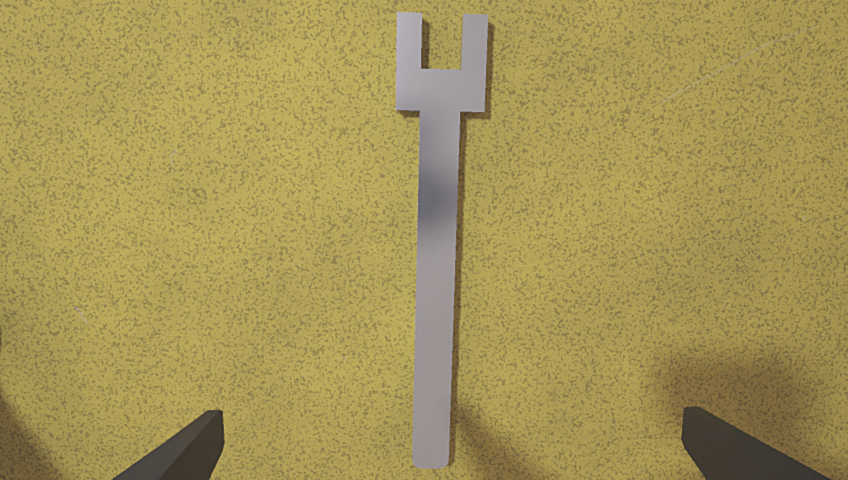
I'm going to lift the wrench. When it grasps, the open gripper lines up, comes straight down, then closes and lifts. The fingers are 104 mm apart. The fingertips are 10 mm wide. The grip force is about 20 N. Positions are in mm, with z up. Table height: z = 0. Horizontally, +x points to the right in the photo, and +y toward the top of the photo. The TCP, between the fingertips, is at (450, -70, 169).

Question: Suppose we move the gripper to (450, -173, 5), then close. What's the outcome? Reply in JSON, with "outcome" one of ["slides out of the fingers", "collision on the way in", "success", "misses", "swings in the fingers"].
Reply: {"outcome": "swings in the fingers"}

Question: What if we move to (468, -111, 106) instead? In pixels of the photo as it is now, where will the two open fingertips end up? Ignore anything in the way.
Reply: (340, 446) and (643, 443)

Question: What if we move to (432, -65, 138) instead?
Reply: (190, 355) and (569, 353)

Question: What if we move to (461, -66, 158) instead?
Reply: (279, 388) and (705, 385)

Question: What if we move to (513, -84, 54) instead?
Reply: (460, 322) and (705, 321)

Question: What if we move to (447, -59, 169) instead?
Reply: (206, 380) and (672, 377)

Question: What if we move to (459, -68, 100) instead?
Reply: (311, 322) and (616, 321)

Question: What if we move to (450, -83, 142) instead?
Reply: (257, 420) and (635, 418)
